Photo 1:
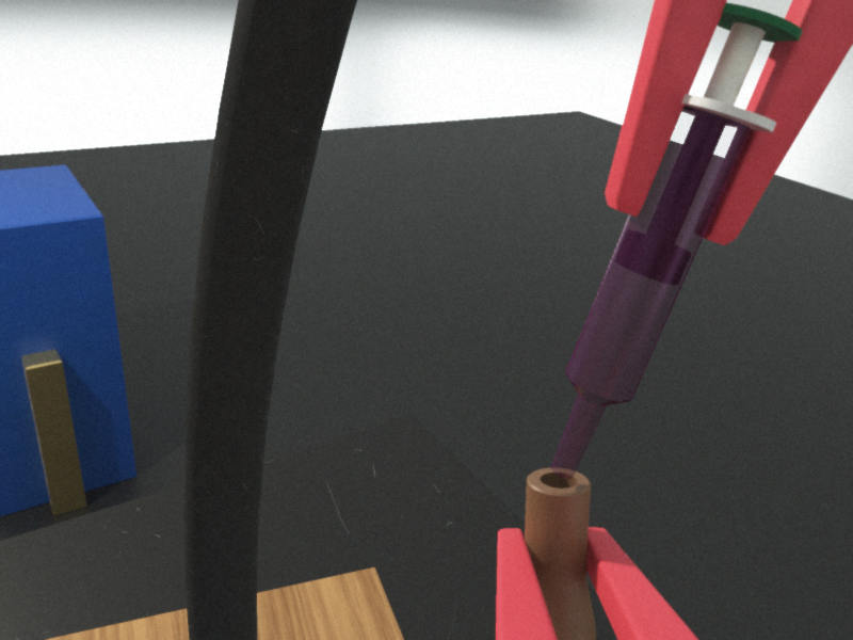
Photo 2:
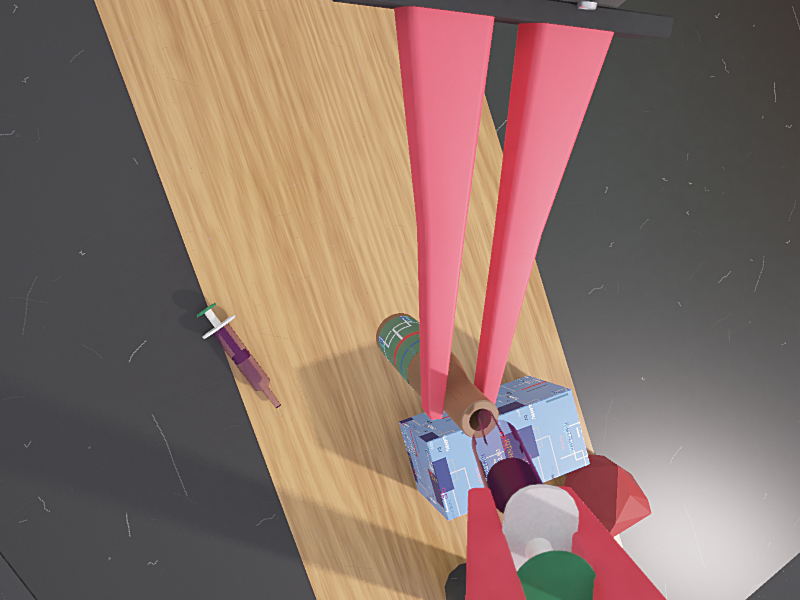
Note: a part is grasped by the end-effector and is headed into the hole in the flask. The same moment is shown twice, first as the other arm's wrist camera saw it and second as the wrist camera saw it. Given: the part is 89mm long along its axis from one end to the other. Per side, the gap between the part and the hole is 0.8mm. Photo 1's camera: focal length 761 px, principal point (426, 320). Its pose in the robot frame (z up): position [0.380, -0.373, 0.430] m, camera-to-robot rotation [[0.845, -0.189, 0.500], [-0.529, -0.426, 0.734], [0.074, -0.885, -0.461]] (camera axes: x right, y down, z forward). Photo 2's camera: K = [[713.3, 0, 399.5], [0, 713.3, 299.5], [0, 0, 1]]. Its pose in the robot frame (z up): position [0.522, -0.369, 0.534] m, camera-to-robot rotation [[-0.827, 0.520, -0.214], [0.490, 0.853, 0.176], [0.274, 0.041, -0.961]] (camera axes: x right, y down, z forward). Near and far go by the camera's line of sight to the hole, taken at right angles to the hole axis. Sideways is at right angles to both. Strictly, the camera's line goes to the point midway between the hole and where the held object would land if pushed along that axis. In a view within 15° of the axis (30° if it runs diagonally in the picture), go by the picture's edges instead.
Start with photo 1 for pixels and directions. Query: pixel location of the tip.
(561, 472)
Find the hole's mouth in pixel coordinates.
(558, 480)
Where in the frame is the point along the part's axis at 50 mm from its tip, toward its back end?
(661, 236)
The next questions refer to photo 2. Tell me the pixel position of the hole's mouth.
(480, 419)
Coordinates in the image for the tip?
(485, 416)
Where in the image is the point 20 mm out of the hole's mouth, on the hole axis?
(510, 450)
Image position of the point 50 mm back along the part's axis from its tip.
(516, 494)
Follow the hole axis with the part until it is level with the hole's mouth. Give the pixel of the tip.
(481, 412)
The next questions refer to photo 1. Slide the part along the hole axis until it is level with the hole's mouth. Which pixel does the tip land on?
(561, 485)
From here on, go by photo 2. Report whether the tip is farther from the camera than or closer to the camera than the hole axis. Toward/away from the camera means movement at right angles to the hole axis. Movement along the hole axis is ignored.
Closer
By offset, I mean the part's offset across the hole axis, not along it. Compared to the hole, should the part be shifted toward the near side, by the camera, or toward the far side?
Toward the far side, 1.8 mm.
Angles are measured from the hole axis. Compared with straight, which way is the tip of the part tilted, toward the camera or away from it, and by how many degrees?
Away from the camera, 16°
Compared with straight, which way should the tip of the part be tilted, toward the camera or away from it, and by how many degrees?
Toward the camera, 16°
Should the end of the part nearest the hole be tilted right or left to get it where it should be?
left
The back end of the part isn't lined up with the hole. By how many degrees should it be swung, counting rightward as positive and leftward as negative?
+9°
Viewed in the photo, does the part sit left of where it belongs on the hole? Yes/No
No
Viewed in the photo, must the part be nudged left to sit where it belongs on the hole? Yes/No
Yes
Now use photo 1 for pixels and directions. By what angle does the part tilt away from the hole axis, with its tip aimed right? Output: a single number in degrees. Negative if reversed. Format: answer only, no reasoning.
-18
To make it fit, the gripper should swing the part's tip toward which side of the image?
Right
